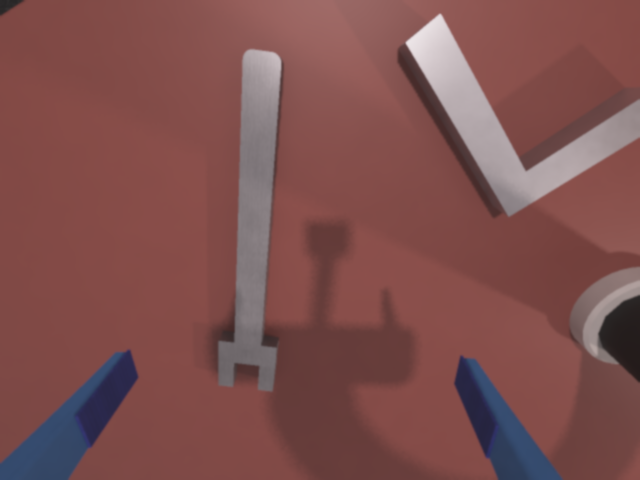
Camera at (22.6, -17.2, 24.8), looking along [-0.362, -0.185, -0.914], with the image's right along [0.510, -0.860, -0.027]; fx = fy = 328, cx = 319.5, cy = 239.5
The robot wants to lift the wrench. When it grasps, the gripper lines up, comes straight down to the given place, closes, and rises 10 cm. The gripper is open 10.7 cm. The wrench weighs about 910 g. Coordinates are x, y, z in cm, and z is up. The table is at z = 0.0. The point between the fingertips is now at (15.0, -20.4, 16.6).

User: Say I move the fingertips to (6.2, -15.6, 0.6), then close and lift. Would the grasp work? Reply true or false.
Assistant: true
